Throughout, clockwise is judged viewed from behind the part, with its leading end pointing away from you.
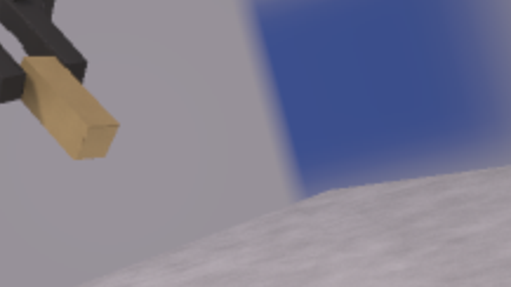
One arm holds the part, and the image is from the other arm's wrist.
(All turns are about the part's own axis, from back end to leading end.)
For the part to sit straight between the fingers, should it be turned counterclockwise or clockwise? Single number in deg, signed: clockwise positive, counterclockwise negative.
+12
